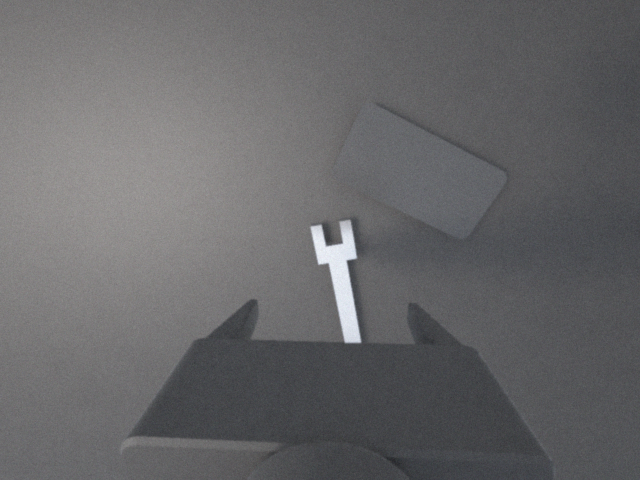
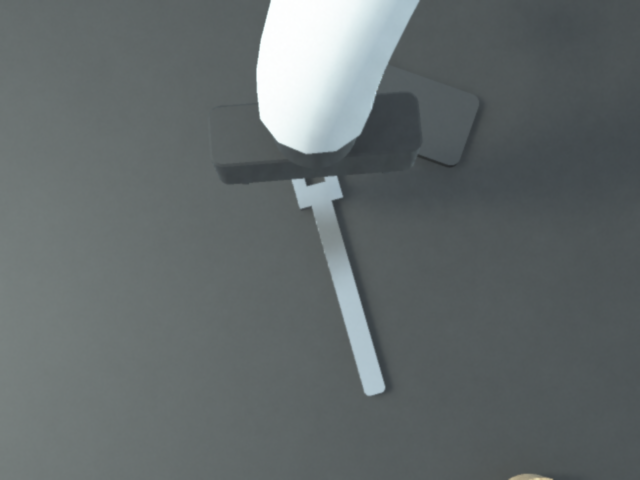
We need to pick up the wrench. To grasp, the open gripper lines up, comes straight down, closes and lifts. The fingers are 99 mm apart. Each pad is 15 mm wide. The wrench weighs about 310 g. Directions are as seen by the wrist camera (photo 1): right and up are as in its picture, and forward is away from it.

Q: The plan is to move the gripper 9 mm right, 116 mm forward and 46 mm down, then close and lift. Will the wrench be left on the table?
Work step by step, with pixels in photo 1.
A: Open fingertips: (290, 324) and (381, 327)
Their height above the table: 6 mm
Way in: clear.
The fingers overlap it by 4 mm from their tips.
Width at the pads: 17 mm
Once gripped, the pads press on it head-on.
Weight: about 310 g
Center of mass: (346, 305), 26 mm horizontally from the middle of where it's gripped
The pads can hold that.
Answer: No.

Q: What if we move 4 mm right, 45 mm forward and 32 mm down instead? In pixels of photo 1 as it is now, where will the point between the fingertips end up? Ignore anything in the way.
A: (334, 334)

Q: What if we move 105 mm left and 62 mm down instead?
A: (173, 403)
